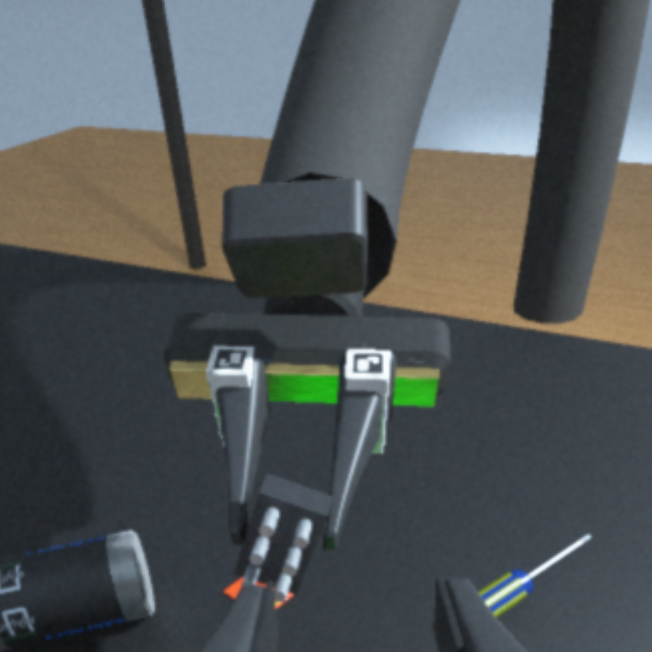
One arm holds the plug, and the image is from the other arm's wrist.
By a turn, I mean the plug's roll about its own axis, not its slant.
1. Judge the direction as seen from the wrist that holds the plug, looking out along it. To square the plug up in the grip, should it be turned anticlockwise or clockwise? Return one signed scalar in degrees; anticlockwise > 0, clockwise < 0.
-18.2
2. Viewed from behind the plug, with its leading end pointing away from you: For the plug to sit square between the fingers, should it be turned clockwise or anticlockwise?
clockwise
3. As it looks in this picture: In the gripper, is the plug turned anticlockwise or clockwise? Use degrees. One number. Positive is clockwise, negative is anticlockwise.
18.2
